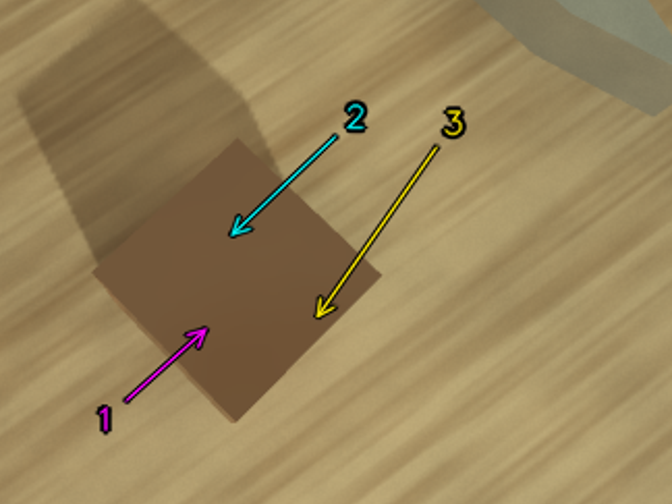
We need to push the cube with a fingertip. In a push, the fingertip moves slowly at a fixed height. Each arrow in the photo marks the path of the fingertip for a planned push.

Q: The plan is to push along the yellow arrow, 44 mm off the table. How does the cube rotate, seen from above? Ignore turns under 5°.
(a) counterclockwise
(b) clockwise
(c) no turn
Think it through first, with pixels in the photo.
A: The push goes from (436, 147) to (317, 316).
In the photo, it goes mostly down.
The center of mass is at (233, 292). Projected to the push's height, it's at (236, 278).
The push's line passes right of the center of mass.
Pushing down, right of the center of mass, turns it clockwise.
Answer: b
